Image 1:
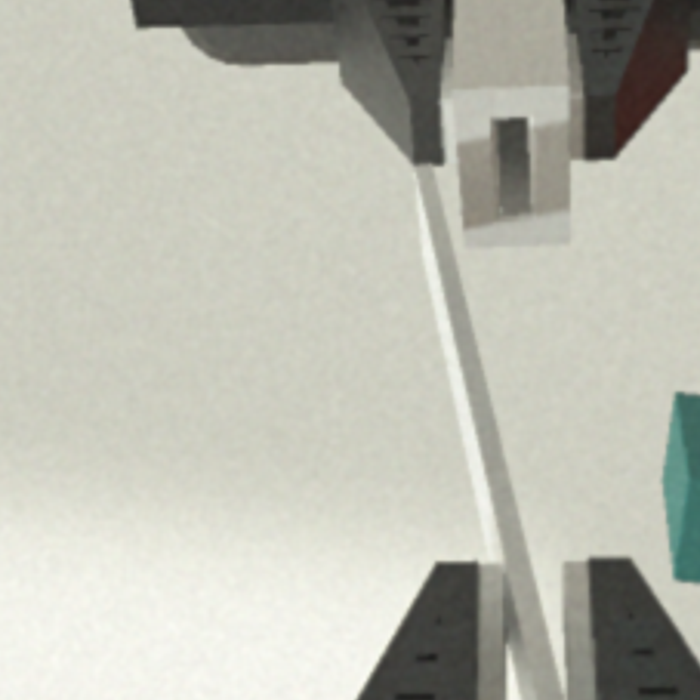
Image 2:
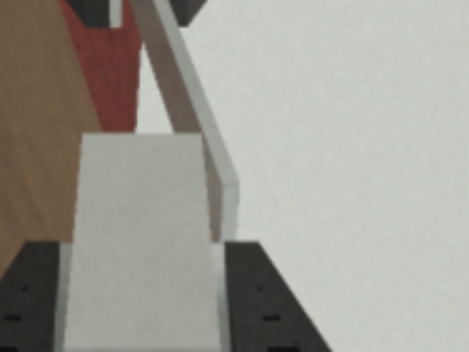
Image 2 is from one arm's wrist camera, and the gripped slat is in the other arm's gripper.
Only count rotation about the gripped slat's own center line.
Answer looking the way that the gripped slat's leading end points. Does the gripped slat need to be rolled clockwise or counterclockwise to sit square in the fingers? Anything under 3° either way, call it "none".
none
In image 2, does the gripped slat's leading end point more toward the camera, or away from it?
toward
